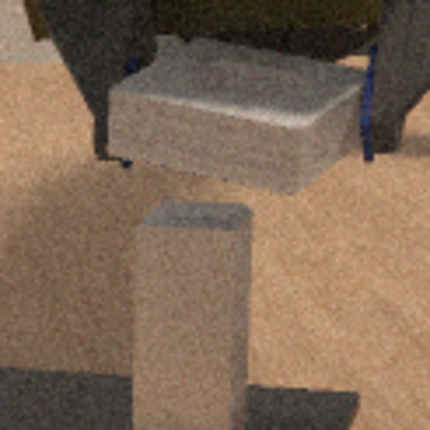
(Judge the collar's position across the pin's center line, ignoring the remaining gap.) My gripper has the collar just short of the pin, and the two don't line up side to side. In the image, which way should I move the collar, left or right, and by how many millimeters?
Left, 8.6 mm
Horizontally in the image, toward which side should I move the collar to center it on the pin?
The left.
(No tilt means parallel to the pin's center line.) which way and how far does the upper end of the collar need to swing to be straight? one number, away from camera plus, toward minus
+10°
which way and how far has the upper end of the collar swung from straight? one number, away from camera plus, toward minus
-10°
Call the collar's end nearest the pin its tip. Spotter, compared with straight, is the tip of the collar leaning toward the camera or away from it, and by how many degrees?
Away from the camera, 10°
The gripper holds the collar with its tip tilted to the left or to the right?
The tip is tilted to the left.
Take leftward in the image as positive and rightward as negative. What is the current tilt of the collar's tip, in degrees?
3°
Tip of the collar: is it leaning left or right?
Left.
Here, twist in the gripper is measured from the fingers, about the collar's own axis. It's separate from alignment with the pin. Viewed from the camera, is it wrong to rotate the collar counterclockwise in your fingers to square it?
No
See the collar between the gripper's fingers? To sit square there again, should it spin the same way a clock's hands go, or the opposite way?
It should spin the opposite way to a clock's hands, by 15°.
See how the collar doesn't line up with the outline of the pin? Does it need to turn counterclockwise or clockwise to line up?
counterclockwise
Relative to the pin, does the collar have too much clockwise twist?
Yes.
